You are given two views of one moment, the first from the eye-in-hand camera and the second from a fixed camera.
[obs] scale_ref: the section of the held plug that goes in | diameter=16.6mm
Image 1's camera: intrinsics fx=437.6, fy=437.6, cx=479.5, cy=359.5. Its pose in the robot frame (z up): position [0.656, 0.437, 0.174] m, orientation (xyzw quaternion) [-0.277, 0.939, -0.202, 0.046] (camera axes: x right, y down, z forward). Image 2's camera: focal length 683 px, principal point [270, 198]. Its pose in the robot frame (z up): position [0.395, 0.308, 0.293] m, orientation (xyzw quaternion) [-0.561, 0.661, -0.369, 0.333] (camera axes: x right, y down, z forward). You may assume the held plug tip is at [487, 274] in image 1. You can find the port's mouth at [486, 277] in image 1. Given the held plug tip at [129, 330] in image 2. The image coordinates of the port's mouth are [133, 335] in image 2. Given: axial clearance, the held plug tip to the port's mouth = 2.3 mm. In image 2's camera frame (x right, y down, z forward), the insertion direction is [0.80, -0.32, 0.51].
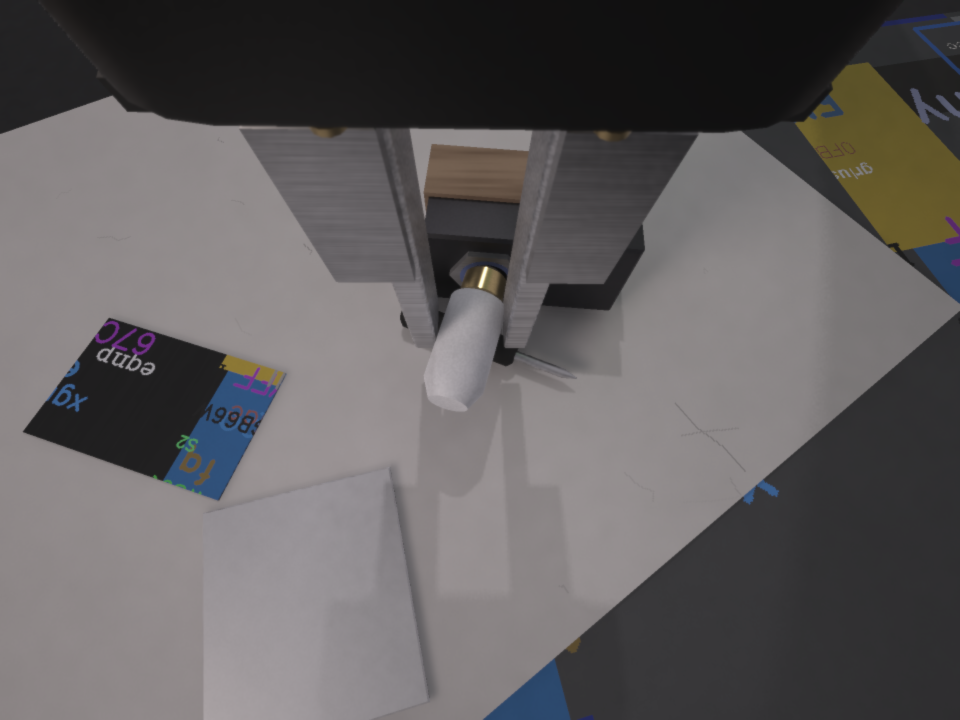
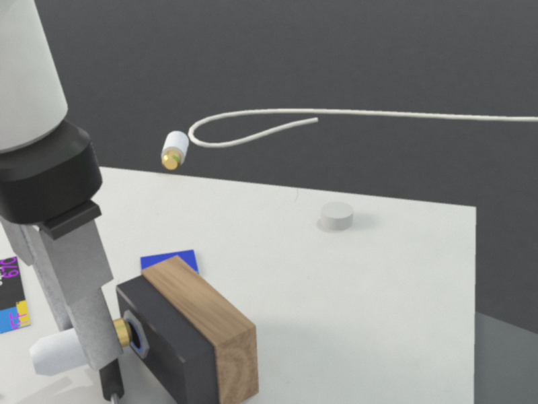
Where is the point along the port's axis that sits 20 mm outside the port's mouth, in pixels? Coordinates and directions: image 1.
[482, 321]
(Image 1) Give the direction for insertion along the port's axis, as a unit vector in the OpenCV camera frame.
[0.07, -0.91, 0.40]
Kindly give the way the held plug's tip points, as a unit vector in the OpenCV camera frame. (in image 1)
[0.26, -0.88, 0.39]
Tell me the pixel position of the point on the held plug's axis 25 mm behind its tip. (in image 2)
[85, 344]
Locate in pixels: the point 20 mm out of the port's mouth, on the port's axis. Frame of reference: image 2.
[101, 350]
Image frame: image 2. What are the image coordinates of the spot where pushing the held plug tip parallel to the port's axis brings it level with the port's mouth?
[132, 328]
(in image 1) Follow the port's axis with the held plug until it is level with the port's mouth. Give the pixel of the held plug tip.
[488, 269]
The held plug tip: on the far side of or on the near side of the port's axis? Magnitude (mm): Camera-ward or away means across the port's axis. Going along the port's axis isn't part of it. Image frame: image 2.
3.9 mm to the near side
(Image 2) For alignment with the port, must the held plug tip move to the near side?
no
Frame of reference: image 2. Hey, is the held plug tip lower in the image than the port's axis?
no
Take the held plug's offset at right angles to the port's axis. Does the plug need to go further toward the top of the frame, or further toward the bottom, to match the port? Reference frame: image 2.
Further toward the bottom
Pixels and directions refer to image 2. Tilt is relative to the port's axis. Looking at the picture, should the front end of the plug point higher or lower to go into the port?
higher
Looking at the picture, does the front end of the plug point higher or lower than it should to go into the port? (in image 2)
lower
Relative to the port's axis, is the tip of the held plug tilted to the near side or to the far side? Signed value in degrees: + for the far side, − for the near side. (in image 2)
-8
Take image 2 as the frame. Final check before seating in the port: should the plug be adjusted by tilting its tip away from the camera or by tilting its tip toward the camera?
It should be adjusted by tilting its tip 8° away from the camera.
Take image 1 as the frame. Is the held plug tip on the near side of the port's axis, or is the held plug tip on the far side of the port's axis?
near side
